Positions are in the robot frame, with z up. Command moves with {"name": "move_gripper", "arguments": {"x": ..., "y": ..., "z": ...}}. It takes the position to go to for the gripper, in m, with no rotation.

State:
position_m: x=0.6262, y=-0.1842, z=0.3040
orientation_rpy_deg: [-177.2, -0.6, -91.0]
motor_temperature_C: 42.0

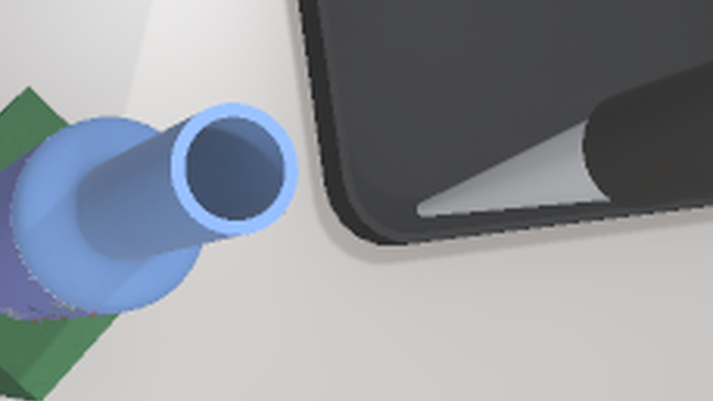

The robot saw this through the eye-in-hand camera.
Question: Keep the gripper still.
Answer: {"name": "move_gripper", "arguments": {"x": 0.6262, "y": -0.1842, "z": 0.3040}}
